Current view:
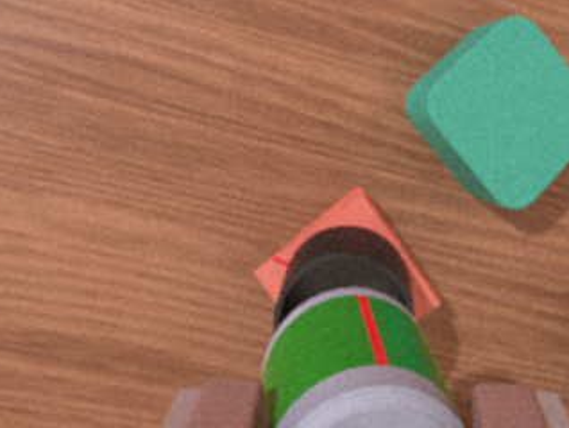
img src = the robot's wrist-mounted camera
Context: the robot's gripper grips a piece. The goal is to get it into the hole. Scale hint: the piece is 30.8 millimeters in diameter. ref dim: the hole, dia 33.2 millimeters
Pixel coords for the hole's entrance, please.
(344, 324)

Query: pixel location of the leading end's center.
(345, 364)

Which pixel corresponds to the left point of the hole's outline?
(279, 320)

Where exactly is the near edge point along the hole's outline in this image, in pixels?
(348, 259)

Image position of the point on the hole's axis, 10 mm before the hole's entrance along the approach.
(342, 346)

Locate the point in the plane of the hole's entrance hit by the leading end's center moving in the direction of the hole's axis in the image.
(351, 263)

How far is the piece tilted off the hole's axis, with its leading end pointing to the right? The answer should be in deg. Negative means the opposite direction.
-9

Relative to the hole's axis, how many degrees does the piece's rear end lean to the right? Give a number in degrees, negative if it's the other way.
+9

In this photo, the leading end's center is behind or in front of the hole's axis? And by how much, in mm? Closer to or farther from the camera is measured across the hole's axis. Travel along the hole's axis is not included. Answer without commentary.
in front, 15.6 mm
